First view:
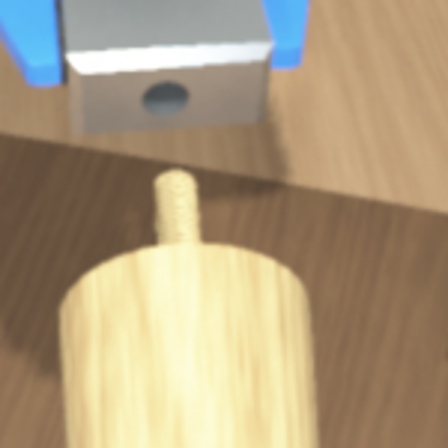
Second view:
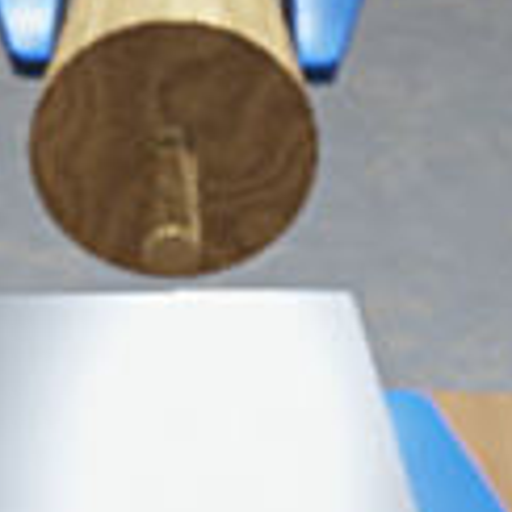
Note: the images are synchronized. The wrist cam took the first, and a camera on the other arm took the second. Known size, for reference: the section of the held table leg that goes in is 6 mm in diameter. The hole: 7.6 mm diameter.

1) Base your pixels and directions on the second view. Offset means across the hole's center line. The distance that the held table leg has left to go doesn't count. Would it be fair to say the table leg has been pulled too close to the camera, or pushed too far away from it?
pulled

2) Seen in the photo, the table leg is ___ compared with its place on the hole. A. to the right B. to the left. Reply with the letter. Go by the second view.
A

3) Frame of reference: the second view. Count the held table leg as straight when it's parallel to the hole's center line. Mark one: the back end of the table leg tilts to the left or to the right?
right

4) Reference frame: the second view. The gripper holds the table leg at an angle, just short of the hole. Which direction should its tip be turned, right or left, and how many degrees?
Right, 4 degrees
